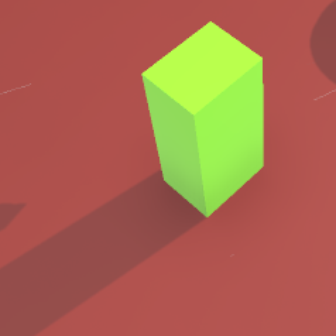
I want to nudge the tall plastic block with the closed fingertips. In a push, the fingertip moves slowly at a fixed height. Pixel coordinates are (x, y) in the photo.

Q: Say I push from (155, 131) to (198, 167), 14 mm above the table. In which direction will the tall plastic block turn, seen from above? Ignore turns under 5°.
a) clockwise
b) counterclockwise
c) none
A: b
